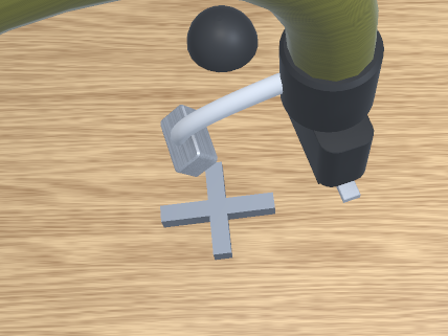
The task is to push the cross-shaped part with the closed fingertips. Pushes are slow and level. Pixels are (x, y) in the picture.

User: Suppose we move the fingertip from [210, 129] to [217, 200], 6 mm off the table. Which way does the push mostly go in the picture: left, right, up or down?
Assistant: down

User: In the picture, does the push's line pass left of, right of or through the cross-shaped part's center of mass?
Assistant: Through it

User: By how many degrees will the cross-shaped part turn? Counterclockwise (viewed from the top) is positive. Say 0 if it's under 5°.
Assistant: 0
